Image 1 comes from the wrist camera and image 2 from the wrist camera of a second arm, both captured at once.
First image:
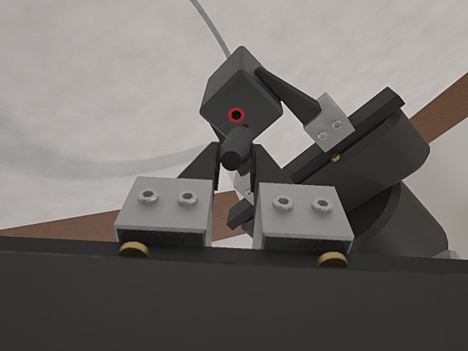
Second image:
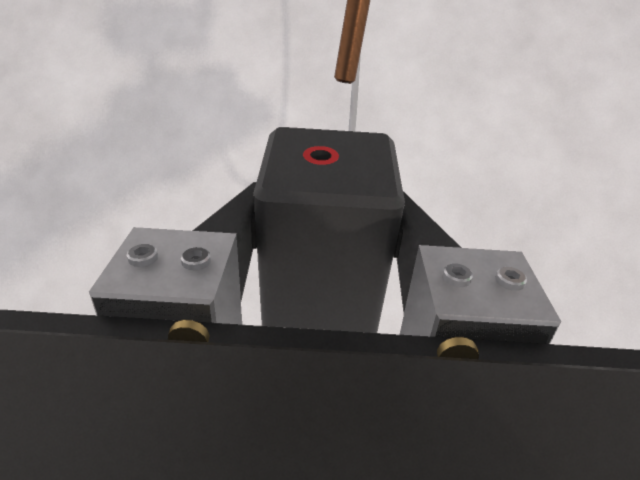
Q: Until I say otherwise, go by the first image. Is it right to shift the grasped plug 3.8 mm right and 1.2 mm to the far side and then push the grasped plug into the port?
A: Not yet. That move goes the wrong way. Tilt the grasped plug's back end 5.3° right and 14.0° to the far side, pivoting on its tip. Move the grasped plug 3.8 mm left and 1.2 mm to the far side. Then slide it straight in.
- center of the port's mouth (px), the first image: (236, 115)
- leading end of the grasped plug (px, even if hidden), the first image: (244, 128)
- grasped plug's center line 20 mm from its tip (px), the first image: (240, 139)
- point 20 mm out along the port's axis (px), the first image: (235, 134)
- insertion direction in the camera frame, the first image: [0.02, -0.55, 0.83]
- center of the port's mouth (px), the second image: (320, 155)
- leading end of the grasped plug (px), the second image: (344, 82)
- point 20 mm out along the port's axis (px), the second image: (326, 58)
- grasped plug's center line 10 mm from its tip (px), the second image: (354, 22)
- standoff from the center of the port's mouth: 16.6 mm
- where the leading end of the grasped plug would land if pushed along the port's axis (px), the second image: (337, 160)
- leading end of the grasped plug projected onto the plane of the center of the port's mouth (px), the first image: (244, 112)
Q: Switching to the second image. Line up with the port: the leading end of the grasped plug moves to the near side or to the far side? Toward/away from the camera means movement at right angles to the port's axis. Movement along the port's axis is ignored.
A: far side
